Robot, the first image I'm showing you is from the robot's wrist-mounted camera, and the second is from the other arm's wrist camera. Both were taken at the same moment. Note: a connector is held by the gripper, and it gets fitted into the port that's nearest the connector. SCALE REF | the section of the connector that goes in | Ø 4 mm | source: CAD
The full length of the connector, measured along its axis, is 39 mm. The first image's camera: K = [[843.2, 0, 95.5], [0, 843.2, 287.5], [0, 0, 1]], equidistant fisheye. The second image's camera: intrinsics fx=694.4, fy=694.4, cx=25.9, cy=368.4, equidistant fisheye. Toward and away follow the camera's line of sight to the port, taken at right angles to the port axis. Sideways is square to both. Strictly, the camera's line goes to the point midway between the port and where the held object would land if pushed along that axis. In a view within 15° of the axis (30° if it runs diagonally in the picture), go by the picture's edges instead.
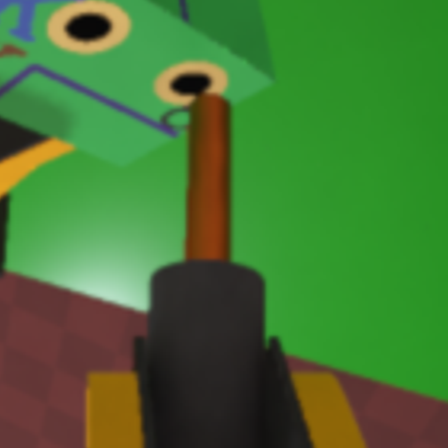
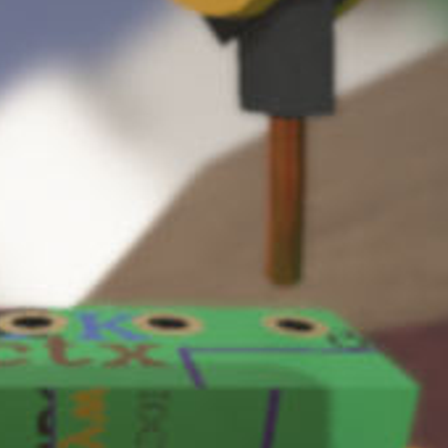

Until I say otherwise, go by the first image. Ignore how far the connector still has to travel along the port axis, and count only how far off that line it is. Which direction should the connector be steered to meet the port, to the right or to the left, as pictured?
It should be steered to the left.

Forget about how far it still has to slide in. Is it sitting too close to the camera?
Yes

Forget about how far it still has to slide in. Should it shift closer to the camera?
No

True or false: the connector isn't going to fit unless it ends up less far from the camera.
False

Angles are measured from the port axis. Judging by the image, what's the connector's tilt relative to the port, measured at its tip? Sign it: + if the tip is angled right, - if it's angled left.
8°

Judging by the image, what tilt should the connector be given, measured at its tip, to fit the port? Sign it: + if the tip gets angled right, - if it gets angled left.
-8°

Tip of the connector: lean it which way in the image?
Left
